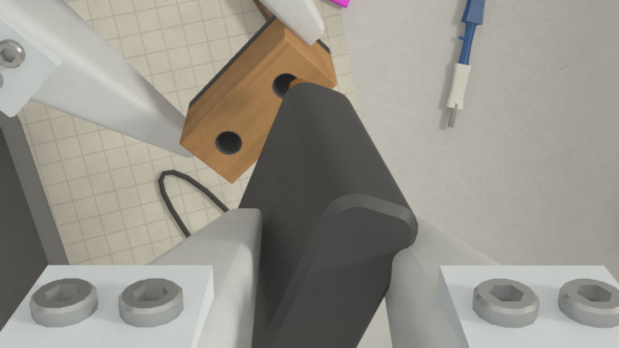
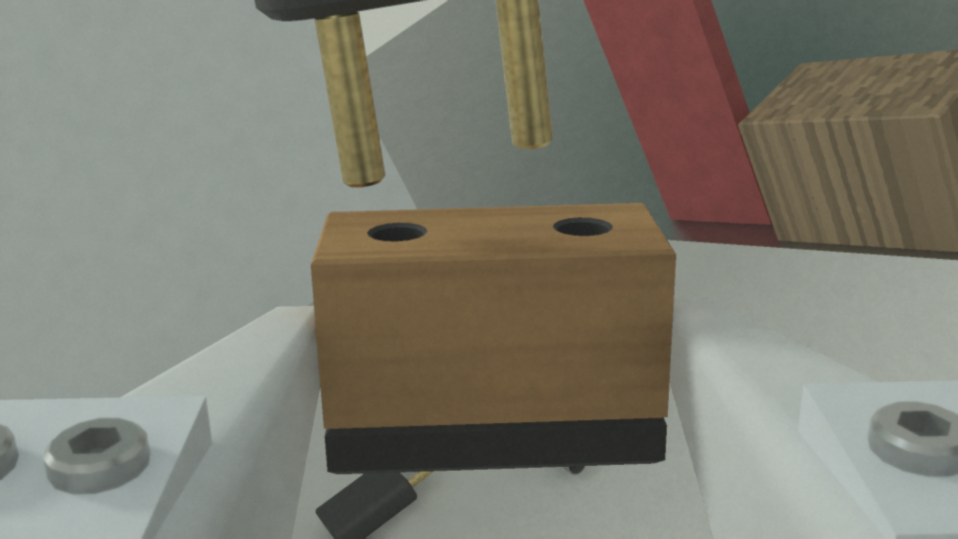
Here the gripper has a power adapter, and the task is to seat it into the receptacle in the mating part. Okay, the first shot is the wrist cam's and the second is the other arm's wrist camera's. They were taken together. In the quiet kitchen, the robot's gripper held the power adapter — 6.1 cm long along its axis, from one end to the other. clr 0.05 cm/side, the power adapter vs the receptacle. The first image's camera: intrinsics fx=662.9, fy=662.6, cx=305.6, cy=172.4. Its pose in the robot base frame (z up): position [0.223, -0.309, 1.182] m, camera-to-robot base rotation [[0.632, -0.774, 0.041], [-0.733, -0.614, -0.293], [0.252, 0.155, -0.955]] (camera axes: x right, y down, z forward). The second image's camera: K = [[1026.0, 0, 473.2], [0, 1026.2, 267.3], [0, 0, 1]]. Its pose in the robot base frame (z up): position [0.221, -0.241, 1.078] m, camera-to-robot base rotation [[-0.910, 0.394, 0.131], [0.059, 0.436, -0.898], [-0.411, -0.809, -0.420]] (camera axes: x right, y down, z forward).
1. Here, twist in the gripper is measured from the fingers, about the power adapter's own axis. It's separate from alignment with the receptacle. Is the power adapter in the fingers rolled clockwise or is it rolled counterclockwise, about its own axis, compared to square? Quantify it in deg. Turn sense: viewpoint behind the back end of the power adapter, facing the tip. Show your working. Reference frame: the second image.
Across its tip, its midline runs from [345, 187] to [550, 141]
Square in the fingers, that would run from [366, 194] to [525, 137]
So it's rolled about 23° clockwise
Answer: Clockwise, 23°
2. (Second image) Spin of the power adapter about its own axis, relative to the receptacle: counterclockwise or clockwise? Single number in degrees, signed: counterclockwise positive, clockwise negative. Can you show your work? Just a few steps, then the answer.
Across its tip, its midline runs from [345, 187] to [550, 141]
Matched to the receptacle, that would run from [341, 178] to [562, 149]
So it's rolled about 21° counterclockwise
Answer: +21
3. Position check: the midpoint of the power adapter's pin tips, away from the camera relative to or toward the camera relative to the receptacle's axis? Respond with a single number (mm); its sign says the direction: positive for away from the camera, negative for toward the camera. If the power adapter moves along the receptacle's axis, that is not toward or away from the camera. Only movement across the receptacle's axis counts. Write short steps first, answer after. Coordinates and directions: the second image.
The second image: tip at [451, 163], receptacle at [490, 229]
The first image: tip at [281, 127], receptacle at [256, 115]
Let g be the gap along the axis, d the offset away from the second image's camera, and s the offset to the right in the second image
s ≈ -3.8 mm
In the second image it looks 6.8 mm out along the axis: 0.95 g + 0.32 d + 0.01 s = 6.8
In the first image it looks 5.5 mm across the axis (right is positive): 0.75 d - 0.66 s = 5.5
Solving: g = 5.9 mm, d = 4.0 mm
Answer: +4.0
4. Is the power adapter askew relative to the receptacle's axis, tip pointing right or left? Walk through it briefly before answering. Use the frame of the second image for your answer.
Tip at [451, 163]
10 mm back along its center line: [438, 67]
If it were straight, that would be at [448, 67]
The difference has a component of 10.8 px left
At about 9.95 px/mm, that's 10.8 / 9.95 = 1.1 mm
Its back end leans asin(1.1 / 10) = 6° that way, so its tip points right
Answer: Right
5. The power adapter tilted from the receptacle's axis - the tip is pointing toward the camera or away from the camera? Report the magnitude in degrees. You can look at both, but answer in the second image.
Toward, 2°
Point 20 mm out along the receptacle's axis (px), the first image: [255, 159]
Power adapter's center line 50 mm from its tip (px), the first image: [320, 259]
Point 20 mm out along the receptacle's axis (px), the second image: [487, 30]
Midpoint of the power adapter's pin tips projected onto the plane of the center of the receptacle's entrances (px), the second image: [453, 218]
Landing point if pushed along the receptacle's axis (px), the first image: [281, 115]
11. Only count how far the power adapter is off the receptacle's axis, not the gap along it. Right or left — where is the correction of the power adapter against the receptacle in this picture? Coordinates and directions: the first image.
Left
